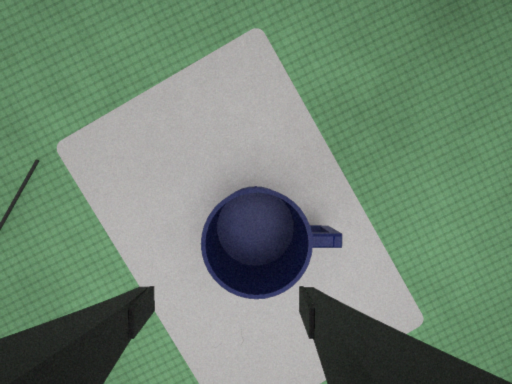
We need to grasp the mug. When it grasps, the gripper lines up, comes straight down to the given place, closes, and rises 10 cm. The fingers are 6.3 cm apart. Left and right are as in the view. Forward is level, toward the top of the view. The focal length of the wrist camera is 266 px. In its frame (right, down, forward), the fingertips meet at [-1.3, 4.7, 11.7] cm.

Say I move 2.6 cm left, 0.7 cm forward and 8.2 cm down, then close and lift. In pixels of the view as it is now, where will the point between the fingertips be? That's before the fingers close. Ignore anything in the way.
[202, 241]

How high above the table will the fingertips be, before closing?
8.0 cm

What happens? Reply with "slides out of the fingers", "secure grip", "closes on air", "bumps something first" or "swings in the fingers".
closes on air
